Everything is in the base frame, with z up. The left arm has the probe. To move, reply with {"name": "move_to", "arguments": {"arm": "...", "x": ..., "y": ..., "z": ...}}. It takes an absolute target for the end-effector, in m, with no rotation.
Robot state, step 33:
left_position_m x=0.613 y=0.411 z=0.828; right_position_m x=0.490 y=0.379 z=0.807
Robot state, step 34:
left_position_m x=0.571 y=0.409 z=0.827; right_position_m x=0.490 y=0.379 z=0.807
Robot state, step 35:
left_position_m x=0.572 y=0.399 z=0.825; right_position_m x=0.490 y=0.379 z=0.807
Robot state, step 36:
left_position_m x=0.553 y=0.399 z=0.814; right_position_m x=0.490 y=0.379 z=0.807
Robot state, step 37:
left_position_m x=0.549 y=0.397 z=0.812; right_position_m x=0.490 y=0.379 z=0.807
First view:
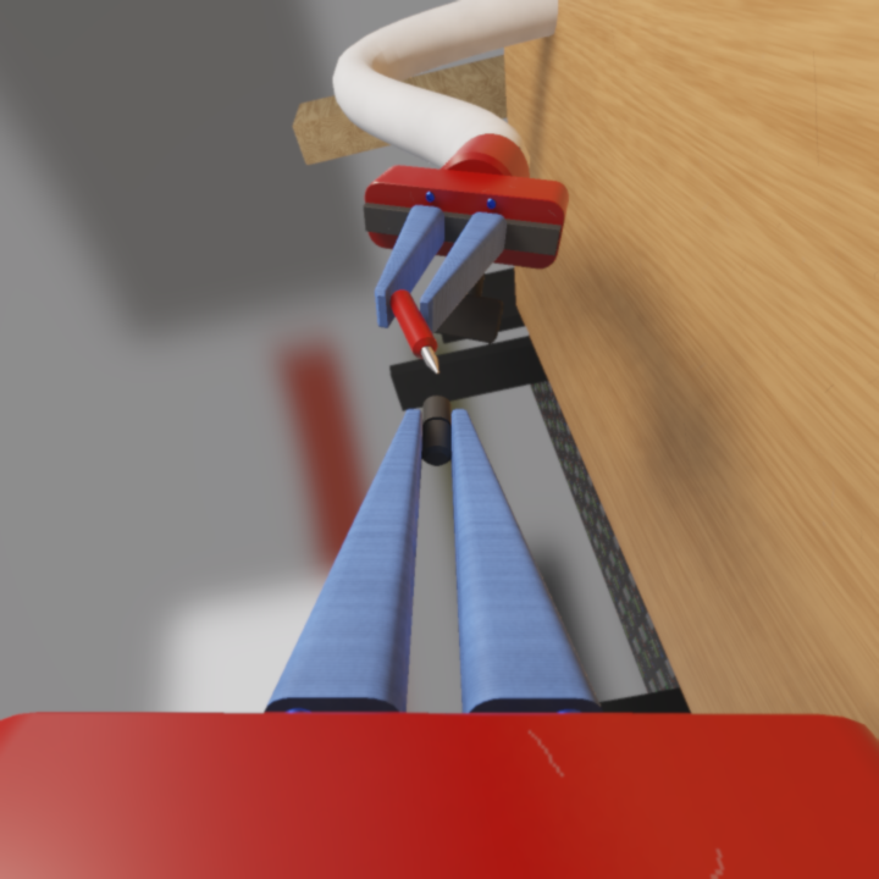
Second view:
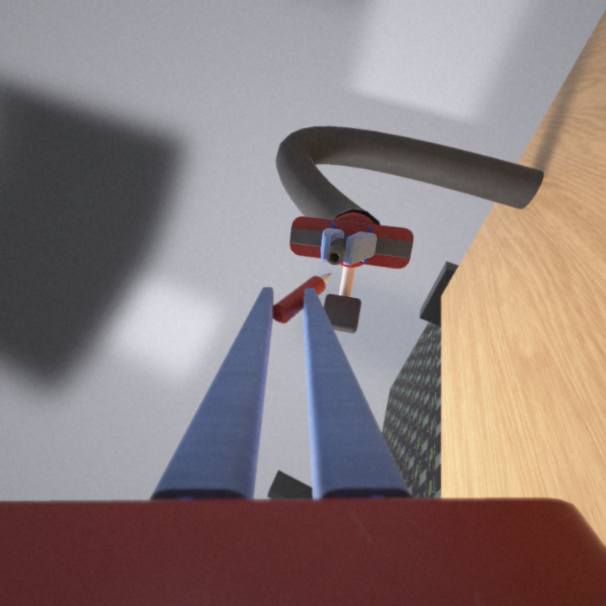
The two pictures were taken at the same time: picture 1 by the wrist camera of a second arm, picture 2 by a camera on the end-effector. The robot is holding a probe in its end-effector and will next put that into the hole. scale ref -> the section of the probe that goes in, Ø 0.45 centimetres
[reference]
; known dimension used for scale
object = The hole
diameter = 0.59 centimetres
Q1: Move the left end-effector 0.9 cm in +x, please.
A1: {"name": "move_to", "arguments": {"arm": "left", "x": 0.558, "y": 0.397, "z": 0.812}}
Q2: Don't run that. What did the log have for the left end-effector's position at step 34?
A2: x=0.571 y=0.409 z=0.827
